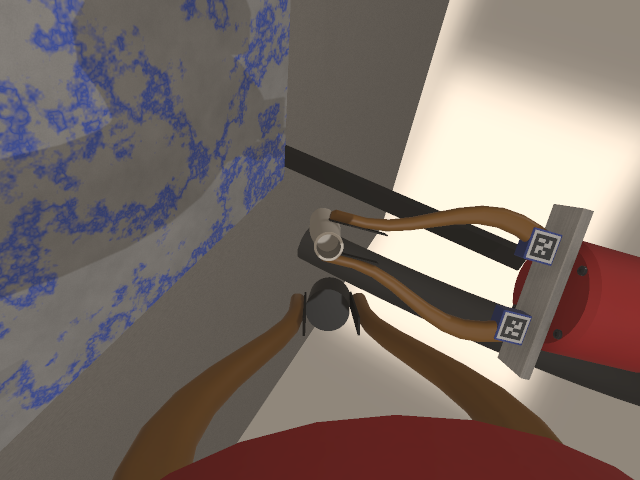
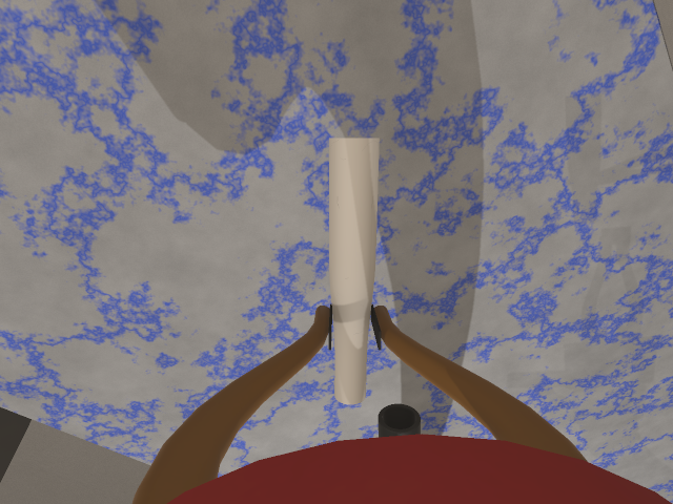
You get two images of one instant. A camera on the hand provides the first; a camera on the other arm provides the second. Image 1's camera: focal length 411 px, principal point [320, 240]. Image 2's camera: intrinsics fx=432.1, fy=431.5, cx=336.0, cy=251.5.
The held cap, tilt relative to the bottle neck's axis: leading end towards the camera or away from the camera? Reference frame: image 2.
towards

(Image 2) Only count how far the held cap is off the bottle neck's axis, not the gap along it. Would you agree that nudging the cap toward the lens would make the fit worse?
Yes
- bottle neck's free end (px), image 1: [328, 246]
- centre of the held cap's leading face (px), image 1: [329, 296]
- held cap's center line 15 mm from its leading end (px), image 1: [327, 309]
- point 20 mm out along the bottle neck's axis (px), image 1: [330, 256]
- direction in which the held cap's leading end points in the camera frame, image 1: [0.08, -0.20, 0.98]
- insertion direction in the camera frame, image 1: [-0.02, -0.15, 0.99]
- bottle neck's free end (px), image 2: [350, 395]
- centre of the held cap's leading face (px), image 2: [399, 417]
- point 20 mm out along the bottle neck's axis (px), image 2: [349, 439]
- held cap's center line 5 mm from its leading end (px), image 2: [399, 427]
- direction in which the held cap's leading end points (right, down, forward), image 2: [-0.06, -0.94, -0.33]
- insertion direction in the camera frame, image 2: [0.01, -0.97, -0.25]
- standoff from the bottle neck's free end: 6 mm
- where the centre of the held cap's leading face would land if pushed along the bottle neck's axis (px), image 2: [399, 404]
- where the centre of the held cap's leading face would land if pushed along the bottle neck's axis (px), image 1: [329, 292]

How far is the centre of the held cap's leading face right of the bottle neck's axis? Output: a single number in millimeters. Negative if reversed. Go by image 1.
0

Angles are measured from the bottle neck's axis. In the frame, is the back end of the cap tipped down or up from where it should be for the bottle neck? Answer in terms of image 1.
down
